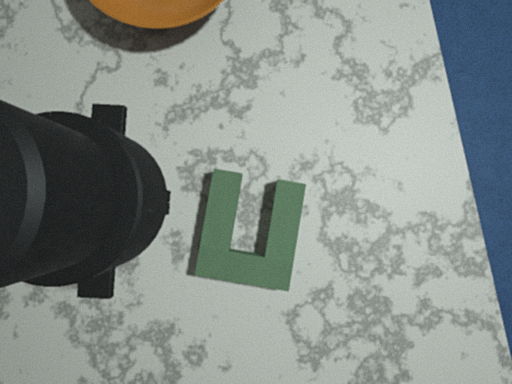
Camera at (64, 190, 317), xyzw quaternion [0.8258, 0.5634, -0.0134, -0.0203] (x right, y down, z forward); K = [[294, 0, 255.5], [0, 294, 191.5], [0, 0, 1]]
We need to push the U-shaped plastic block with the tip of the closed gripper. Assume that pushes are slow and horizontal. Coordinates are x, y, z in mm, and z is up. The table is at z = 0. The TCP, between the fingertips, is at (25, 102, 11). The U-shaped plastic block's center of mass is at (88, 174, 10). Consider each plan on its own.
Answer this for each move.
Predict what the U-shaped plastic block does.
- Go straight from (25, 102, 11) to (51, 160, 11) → It slides, and turns clockwise by about 10° (seen from above).
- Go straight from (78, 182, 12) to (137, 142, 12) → It slides along with almost no turn.
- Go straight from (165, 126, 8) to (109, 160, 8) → It slides along with almost no turn.
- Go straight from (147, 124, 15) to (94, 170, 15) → It slides along with almost no turn.
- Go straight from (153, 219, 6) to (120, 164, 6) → It slides, and turns clockwise by about 20° (seen from above).
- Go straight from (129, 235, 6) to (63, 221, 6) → It slides, and turns counterclockwise by about 20° (seen from above).
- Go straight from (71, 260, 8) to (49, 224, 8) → It slides, and turns counterclockwise by about 15° (seen from above).
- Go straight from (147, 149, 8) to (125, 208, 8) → It slides, and turns counterclockwise by about 30° (seen from above).
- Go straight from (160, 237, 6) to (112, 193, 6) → It slides along with almost no turn.
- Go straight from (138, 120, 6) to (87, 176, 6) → It slides along with almost no turn.
